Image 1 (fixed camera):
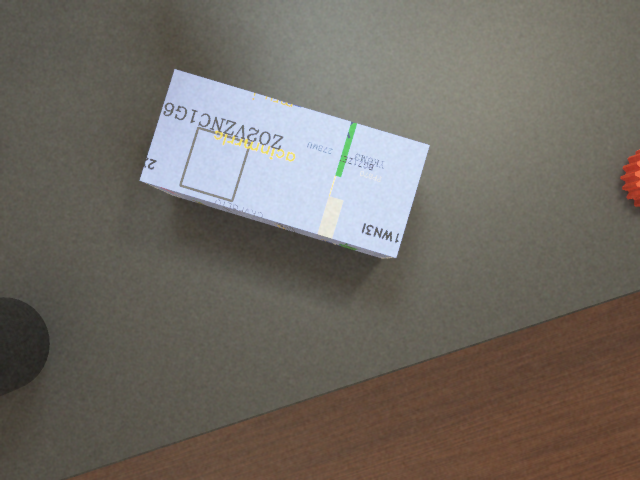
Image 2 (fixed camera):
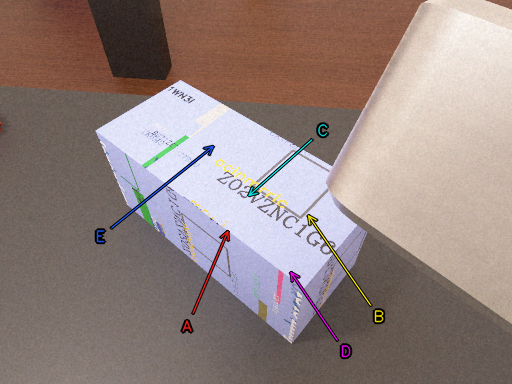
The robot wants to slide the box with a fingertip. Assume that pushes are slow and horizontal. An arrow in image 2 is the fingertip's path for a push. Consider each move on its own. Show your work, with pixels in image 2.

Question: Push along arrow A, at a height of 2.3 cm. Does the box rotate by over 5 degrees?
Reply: Center of mass: [231, 200]
Path: [193, 313] to [227, 231]
Looking along the push, its line passes 0.1 cm right of the center of mass.
That leaves almost no lever to turn it.
Answer: No

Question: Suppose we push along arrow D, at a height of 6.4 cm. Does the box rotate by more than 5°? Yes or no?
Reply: Center of mass: [231, 200]
Path: [337, 340] to [291, 272]
The line of the push goes through the center of mass.
That leaves almost no lever to turn it.
Answer: No
